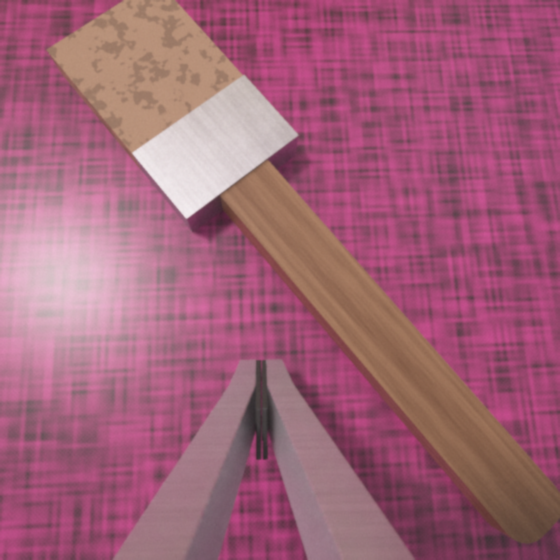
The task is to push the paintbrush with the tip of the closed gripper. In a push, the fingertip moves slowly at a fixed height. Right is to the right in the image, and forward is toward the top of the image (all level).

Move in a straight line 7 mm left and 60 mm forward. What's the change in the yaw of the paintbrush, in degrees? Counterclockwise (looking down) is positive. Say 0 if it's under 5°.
0
